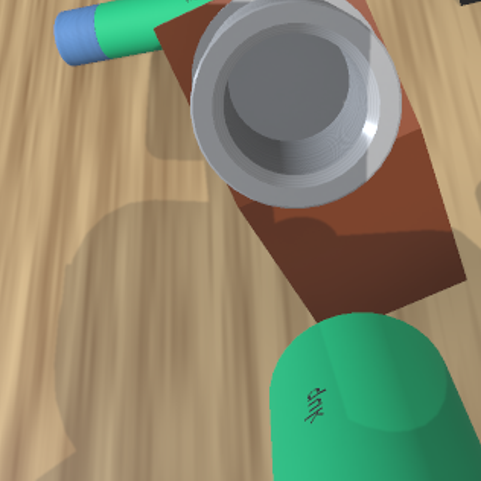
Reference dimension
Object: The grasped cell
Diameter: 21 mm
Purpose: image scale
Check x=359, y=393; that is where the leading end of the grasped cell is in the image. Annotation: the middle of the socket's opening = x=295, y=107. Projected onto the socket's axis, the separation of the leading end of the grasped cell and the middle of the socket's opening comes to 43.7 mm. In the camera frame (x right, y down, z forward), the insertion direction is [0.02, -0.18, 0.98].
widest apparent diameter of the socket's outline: 146 px
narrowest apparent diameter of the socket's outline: 143 px
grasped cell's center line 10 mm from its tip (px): x=371, y=446
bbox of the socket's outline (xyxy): [223, 33, 369, 177]
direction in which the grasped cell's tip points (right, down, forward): [0.01, -0.24, 0.97]
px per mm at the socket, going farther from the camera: 6.1
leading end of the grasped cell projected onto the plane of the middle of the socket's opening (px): x=327, y=263
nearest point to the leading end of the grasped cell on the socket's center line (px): x=314, y=172
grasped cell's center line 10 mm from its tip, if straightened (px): x=371, y=441

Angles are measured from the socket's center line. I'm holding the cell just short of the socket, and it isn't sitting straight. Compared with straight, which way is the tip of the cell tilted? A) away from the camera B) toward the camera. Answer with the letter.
B

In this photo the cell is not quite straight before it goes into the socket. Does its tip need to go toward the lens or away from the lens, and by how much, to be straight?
Away from the lens, 4°

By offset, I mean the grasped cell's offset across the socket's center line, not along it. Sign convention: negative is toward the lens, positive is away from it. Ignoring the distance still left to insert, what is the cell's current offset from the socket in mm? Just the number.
26.9

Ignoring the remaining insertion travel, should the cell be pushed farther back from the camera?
No.
